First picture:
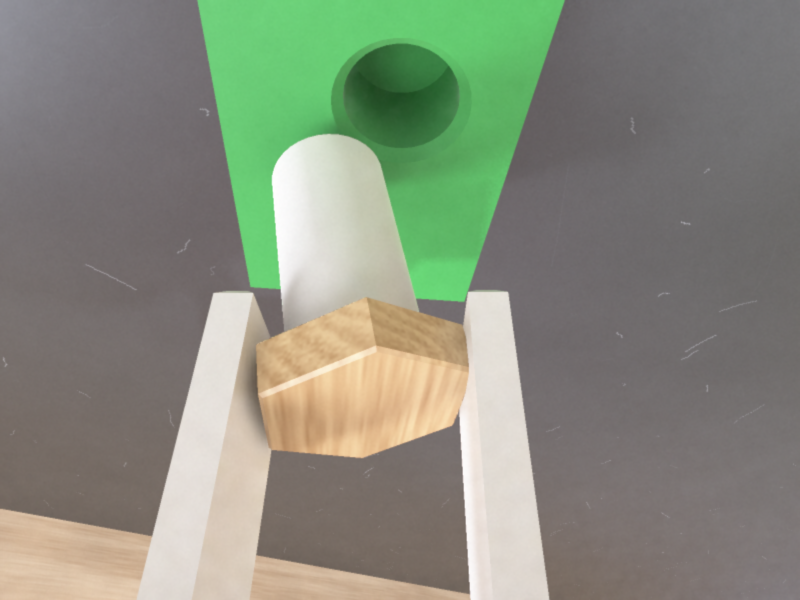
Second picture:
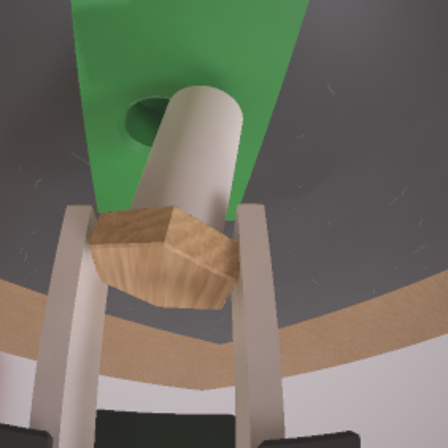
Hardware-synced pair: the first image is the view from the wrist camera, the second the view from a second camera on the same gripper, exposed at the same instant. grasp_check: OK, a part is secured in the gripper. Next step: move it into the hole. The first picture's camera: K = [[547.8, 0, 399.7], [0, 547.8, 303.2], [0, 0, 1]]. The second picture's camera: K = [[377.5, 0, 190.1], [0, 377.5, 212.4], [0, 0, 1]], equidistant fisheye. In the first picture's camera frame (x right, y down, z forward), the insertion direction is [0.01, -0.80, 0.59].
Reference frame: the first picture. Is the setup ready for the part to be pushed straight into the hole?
No. Tilt the part's back end 11° left, pivoting on its tip. Move the part 13 mm right and 13 mm towards the camera. Then push it straight in.
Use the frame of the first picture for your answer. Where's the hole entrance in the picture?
[401, 106]
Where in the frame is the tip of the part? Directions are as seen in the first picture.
[327, 173]
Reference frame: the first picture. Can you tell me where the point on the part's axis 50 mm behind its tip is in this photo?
[367, 410]
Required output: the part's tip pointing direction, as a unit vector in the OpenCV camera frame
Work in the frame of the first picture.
[-0.19, -0.79, 0.59]
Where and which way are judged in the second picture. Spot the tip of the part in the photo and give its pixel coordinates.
[206, 111]
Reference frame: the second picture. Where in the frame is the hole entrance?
[158, 128]
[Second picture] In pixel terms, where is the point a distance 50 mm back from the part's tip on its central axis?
[160, 280]
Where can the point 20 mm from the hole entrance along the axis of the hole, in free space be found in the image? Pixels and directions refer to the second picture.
[153, 179]
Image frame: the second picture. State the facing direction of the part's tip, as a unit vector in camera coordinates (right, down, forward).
[0.20, -0.81, 0.54]
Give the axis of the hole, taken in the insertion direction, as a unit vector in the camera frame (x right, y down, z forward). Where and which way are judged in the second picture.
[0.01, -0.83, 0.56]
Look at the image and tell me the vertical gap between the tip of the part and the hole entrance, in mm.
5 mm
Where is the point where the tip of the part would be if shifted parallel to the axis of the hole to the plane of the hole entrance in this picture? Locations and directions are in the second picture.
[205, 100]
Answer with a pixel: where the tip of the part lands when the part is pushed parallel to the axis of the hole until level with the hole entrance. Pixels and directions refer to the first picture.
[329, 157]
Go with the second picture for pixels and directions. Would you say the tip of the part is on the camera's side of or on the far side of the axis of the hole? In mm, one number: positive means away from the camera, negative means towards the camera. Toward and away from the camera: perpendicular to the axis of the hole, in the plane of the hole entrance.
-12
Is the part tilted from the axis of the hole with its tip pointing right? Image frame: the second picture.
yes
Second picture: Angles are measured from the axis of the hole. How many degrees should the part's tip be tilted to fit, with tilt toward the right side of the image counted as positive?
-11°
